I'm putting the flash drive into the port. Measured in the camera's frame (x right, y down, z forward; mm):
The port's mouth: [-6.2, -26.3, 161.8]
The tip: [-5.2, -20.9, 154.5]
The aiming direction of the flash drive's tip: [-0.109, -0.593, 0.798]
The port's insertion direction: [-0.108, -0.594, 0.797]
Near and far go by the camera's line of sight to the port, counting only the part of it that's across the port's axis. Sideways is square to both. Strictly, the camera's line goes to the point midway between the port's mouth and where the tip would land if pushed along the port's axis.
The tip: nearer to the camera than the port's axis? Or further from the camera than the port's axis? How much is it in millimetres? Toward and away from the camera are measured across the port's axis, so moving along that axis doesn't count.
0.0 mm
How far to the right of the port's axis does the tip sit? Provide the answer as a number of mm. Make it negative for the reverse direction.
0.0
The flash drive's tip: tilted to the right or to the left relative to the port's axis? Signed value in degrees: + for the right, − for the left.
0
